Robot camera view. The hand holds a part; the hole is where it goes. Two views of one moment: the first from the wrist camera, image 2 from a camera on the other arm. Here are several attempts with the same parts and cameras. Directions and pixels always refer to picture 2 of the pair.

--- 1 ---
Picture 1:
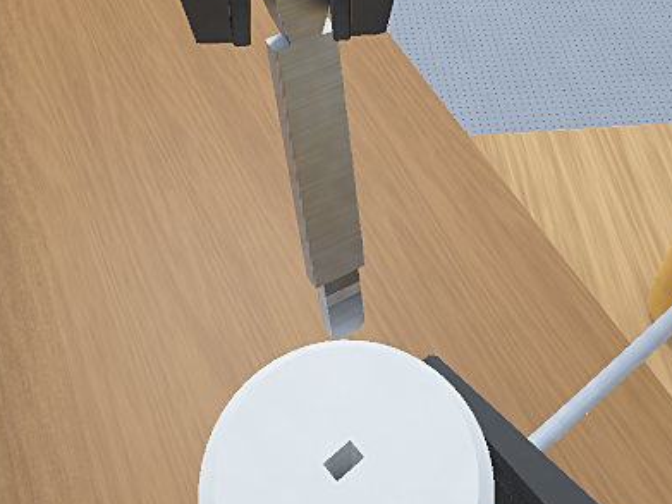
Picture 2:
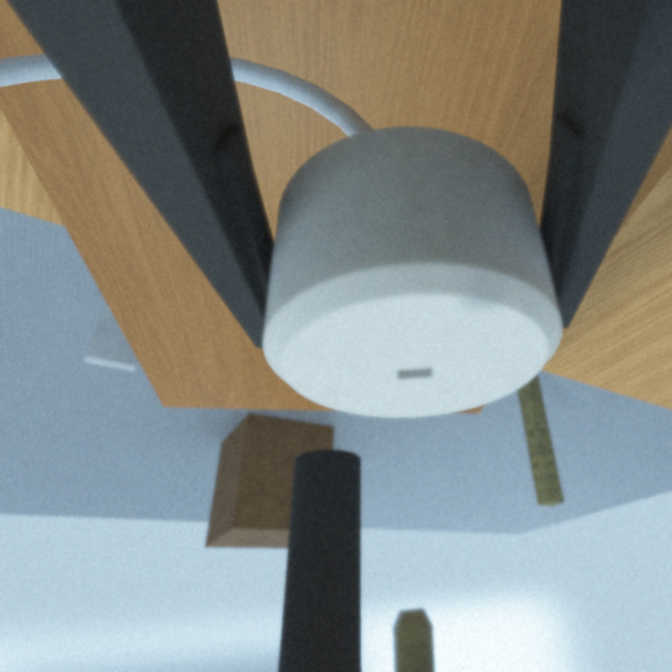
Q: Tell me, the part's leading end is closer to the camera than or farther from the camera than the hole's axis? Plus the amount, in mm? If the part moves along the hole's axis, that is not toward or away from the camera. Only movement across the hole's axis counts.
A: Farther, 2.3 mm
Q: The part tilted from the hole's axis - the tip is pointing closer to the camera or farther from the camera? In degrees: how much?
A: Closer, 9 degrees
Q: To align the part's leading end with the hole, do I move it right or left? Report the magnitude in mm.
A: Right, 2.0 mm

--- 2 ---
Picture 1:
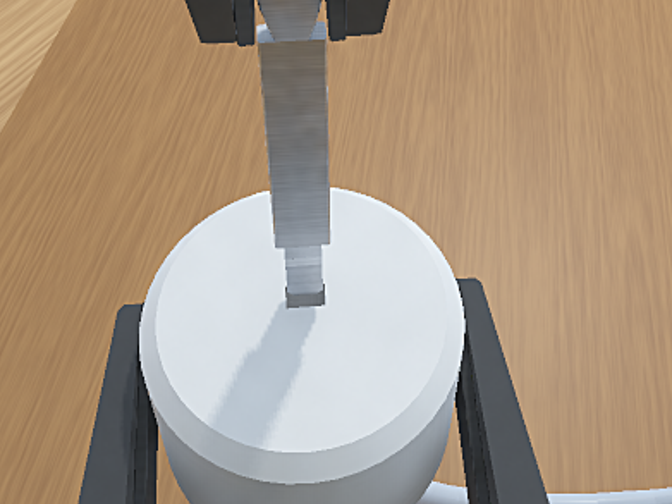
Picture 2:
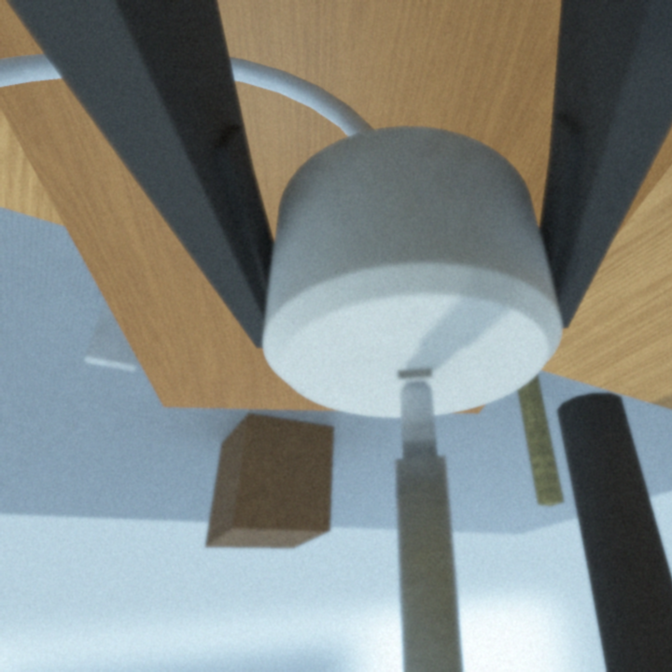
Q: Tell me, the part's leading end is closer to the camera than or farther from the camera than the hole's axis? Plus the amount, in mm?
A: 0.0 mm
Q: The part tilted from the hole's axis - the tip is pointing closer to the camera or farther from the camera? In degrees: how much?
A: 0 degrees
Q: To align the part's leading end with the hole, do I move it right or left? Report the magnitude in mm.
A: 0.0 mm
